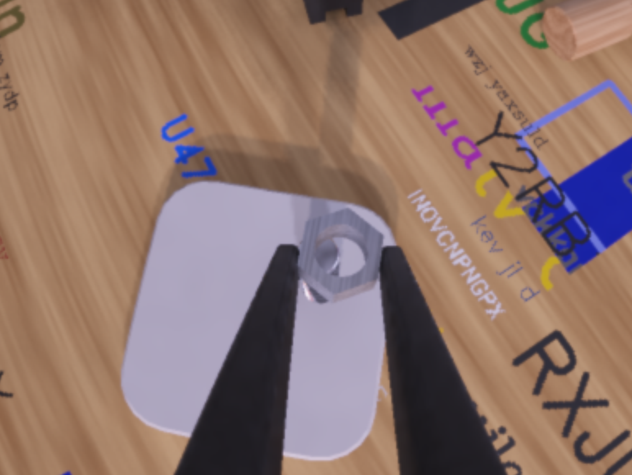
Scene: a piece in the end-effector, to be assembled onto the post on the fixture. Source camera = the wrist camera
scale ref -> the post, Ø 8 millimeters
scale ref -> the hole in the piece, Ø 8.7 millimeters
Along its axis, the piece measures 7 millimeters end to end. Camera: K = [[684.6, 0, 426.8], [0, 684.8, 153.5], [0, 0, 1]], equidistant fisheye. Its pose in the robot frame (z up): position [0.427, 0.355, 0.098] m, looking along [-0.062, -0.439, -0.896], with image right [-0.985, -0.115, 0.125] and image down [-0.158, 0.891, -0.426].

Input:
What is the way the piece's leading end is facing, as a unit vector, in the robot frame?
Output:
[0.05, 0.00, -1.00]
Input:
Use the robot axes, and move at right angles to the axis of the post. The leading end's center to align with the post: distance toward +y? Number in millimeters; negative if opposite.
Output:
-2
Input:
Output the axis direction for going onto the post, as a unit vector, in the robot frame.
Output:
[0.00, 0.00, -1.00]
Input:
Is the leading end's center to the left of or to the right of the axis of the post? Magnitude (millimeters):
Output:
4 mm right
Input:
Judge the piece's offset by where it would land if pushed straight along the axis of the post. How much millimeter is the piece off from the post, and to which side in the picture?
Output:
4 mm to the right
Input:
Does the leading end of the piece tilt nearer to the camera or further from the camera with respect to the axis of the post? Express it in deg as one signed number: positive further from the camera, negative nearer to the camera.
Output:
0
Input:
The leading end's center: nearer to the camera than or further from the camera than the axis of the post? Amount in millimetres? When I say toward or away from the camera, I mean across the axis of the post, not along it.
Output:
3 mm nearer
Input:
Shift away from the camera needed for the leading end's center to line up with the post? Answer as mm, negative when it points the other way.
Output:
+3
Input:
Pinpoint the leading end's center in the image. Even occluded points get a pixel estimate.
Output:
(339, 261)
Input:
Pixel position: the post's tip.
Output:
(317, 254)
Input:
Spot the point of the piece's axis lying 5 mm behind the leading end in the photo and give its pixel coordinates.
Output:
(340, 253)
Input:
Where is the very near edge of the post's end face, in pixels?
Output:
(318, 274)
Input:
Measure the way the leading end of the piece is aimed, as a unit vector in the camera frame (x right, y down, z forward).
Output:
[-0.17, 0.42, 0.89]
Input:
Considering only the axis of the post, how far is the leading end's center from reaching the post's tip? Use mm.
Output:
6 mm
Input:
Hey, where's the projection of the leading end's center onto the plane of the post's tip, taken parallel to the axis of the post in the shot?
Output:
(338, 270)
